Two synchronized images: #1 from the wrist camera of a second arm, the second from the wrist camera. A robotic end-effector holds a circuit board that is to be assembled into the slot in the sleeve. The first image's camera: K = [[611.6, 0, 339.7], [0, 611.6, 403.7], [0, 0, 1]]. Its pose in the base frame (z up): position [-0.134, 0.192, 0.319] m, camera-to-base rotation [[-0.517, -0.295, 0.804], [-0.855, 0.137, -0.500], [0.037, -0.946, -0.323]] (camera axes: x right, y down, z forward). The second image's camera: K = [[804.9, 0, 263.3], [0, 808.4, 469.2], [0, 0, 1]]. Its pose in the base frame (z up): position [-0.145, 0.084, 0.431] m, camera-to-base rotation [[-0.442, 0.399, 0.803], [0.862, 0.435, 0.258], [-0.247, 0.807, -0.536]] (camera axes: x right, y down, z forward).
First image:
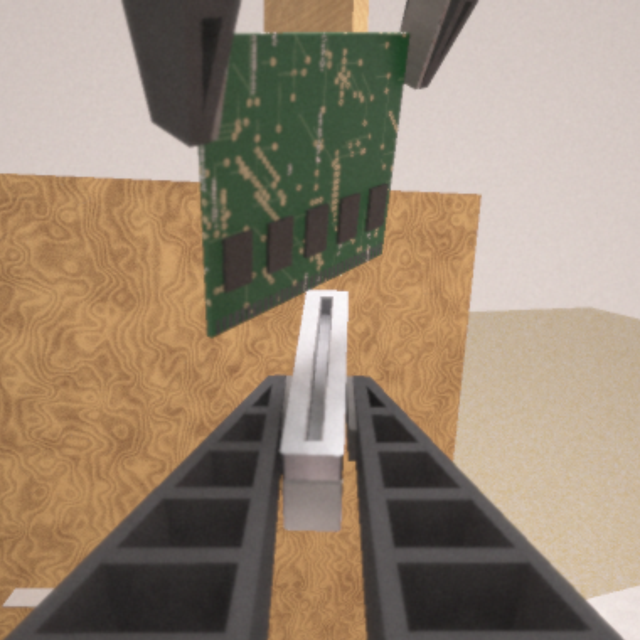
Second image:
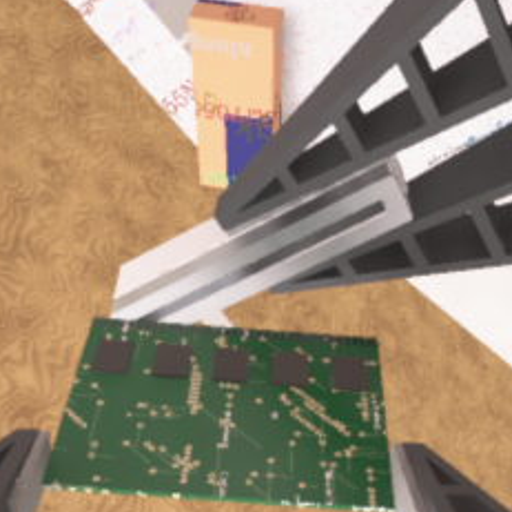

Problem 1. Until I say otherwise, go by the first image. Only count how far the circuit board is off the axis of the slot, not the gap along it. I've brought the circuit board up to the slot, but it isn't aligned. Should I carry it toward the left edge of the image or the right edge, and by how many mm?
The right edge, 3.5 mm
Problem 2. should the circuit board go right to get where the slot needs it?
yes
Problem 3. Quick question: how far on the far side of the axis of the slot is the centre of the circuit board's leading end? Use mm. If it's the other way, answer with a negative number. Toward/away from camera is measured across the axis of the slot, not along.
7.1
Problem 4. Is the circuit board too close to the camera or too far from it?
Too far
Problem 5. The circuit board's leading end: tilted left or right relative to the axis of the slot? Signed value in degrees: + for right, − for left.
-3
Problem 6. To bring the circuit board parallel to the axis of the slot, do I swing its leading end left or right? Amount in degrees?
Right, 3 degrees
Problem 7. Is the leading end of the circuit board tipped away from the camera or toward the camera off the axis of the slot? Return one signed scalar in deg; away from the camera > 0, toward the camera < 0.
0
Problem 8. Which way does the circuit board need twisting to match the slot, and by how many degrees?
Counterclockwise, 33°
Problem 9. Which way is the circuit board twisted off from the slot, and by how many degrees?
Clockwise, 33°
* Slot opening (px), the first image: (321, 355)
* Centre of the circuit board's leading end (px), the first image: (308, 289)
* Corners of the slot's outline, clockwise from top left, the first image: (321, 297), (332, 297), (320, 440), (305, 439)
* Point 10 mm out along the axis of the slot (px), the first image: (321, 321)
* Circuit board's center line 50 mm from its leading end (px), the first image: (320, 73)
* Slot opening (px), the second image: (252, 270)
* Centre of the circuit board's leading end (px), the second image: (236, 329)
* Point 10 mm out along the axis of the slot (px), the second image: (252, 293)
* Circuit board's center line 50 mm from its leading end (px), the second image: (221, 472)
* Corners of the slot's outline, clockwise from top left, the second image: (134, 321), (381, 201), (386, 211), (141, 329)
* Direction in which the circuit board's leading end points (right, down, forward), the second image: [0.04, -0.72, 0.70]
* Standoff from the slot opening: 15.6 mm
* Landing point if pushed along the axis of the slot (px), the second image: (237, 291)
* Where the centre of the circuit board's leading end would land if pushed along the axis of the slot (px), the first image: (308, 342)
